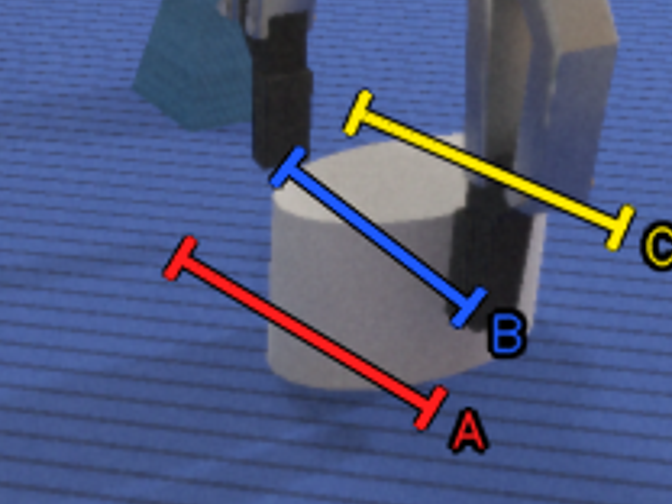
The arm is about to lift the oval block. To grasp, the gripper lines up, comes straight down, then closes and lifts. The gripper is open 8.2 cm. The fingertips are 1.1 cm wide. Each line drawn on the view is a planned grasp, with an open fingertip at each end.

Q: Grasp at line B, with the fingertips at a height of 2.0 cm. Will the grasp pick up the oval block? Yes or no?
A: Yes
